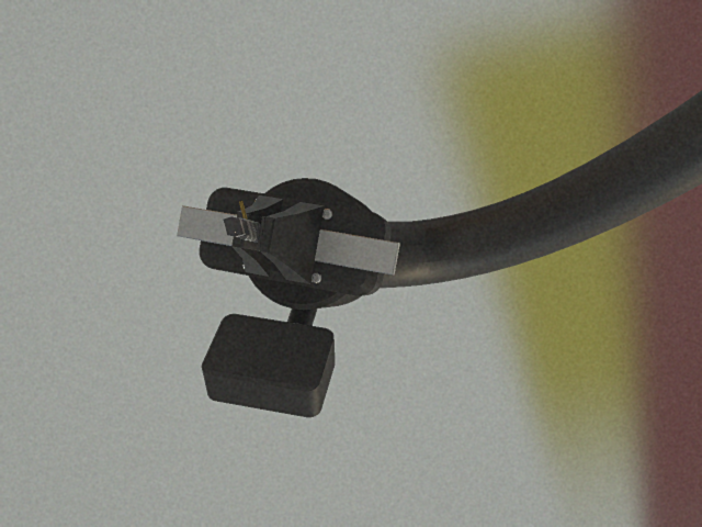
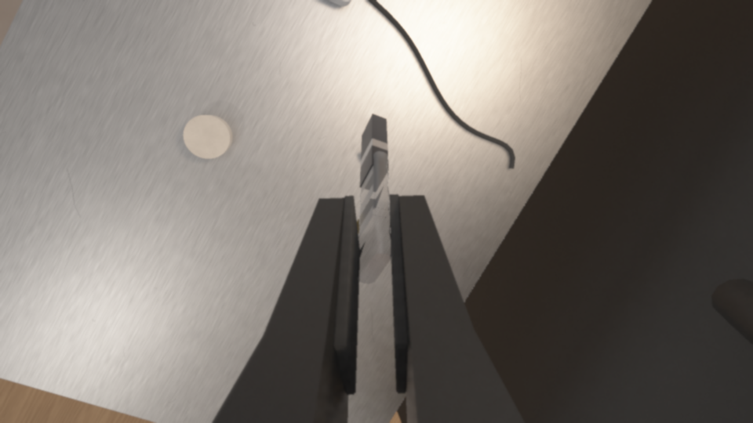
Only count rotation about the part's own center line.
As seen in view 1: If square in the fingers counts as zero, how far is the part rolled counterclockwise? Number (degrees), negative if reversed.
26
